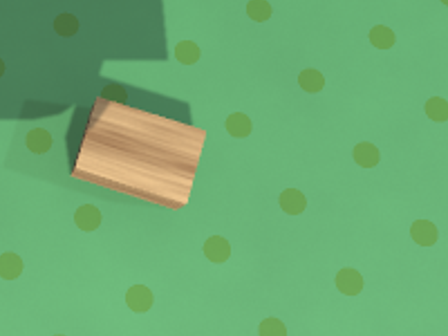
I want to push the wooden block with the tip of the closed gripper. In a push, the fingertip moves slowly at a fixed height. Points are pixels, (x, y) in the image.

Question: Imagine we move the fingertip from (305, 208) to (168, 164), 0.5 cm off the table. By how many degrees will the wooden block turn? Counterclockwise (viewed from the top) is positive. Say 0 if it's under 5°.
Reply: 0
